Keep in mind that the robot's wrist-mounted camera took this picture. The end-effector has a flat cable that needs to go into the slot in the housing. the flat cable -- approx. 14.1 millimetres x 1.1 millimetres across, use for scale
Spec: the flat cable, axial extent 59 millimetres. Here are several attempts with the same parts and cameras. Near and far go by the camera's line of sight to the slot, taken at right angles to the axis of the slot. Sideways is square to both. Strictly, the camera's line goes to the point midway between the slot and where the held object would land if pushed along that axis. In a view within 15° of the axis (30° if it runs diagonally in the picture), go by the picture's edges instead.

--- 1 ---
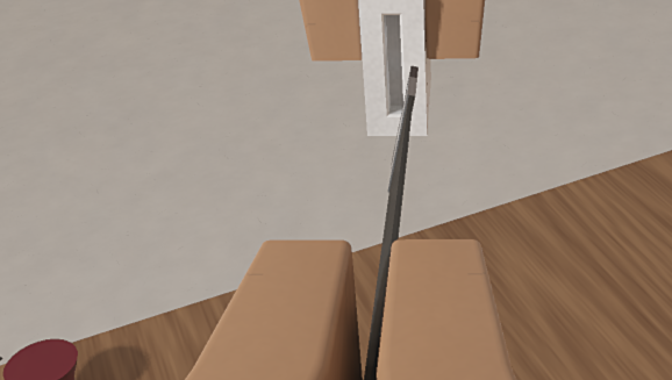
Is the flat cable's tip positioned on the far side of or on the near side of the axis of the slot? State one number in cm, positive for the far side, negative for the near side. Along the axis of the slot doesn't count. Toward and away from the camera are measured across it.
0.2

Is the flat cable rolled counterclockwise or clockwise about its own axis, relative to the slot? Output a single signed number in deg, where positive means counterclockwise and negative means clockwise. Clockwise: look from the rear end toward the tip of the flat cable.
-13

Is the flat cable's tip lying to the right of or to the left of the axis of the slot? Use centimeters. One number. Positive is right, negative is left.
0.3

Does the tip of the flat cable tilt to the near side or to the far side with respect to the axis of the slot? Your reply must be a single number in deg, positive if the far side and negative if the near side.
0
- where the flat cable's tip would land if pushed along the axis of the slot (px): (409, 79)

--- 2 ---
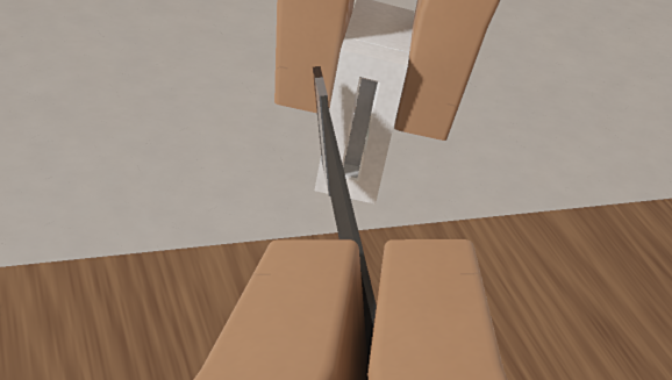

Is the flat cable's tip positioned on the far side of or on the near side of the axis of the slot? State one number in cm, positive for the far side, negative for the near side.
-0.2

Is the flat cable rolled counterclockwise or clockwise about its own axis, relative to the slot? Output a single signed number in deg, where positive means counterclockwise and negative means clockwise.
14

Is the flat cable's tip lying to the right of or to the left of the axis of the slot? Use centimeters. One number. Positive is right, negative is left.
-0.6
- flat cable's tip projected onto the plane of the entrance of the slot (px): (324, 105)

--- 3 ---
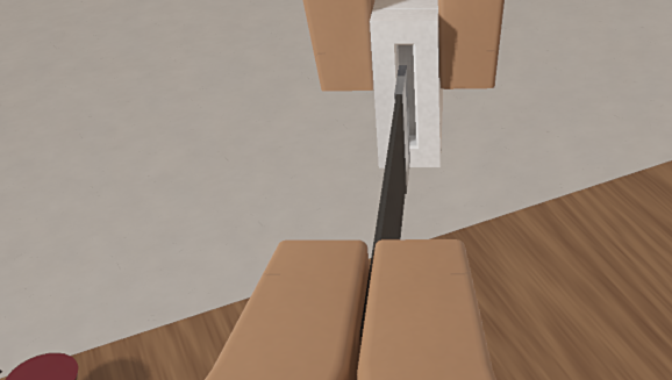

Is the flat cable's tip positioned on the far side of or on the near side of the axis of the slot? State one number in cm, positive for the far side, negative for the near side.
0.0

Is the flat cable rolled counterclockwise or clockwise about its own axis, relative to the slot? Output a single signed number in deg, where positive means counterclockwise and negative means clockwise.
0

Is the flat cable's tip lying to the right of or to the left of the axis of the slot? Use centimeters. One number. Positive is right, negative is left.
0.0

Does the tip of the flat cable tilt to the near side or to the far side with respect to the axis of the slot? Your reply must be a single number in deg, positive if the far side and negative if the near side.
0
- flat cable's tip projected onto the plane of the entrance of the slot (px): (406, 97)

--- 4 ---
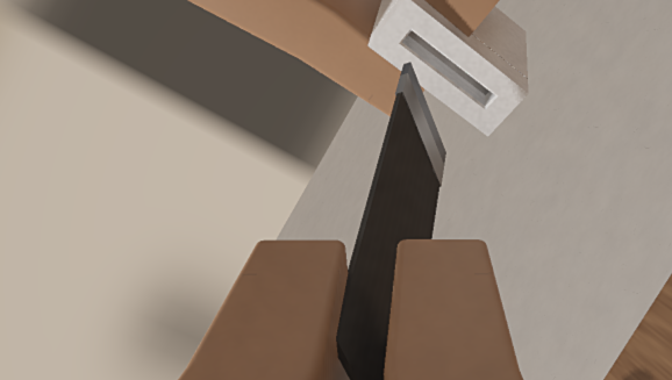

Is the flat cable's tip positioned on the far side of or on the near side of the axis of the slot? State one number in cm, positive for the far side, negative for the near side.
0.2

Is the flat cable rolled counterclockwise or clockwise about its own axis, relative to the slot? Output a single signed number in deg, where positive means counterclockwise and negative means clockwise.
-32

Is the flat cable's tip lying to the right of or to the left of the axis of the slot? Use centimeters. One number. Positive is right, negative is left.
-0.3

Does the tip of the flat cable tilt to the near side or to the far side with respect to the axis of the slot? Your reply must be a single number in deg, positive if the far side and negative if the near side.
2
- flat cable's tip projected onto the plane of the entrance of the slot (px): (429, 81)

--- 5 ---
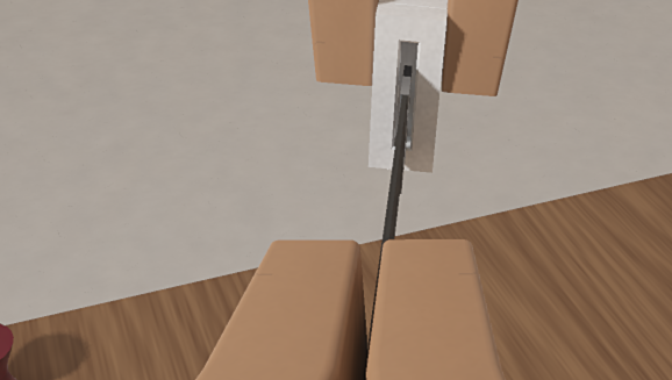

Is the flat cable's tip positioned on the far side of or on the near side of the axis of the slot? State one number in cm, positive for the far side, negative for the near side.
0.2

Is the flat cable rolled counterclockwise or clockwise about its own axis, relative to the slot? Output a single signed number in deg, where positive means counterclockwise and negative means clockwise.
0

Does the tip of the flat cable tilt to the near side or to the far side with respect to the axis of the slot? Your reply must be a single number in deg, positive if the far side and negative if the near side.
0
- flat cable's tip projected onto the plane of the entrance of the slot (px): (405, 113)

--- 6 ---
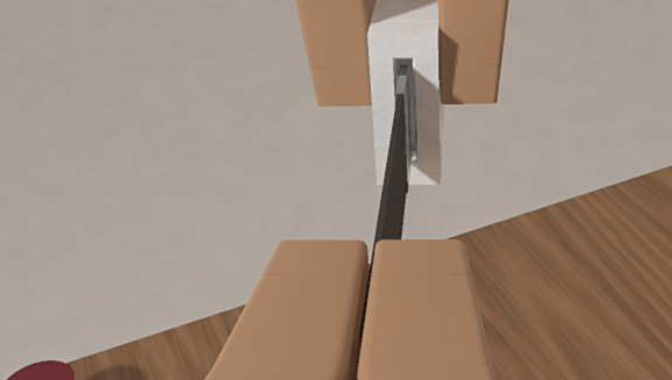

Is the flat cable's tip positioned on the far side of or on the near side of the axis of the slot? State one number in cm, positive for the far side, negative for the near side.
0.0

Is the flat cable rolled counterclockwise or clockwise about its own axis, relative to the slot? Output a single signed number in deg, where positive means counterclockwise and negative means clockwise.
0

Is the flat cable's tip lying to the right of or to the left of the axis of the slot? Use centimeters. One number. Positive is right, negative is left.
0.0

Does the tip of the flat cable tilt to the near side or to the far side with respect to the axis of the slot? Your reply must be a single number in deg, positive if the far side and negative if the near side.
0
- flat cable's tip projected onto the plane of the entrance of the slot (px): (406, 112)

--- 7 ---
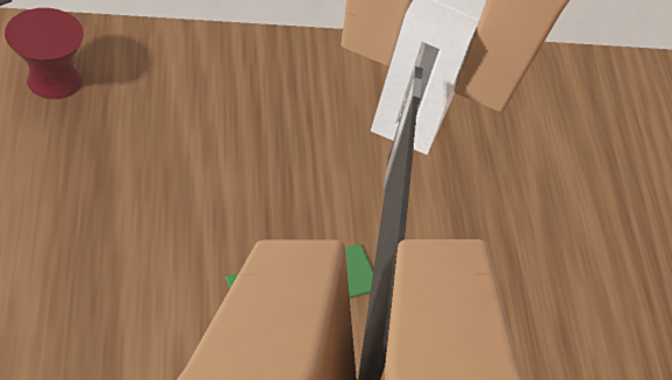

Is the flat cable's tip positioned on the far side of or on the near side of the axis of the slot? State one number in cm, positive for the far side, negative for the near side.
0.0

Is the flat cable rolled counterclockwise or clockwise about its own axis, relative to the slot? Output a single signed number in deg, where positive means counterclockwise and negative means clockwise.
2

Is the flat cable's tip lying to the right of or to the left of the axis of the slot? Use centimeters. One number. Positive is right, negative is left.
0.0

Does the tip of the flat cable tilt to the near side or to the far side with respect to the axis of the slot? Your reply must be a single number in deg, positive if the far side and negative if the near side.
19
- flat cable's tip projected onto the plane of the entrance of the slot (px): (417, 88)
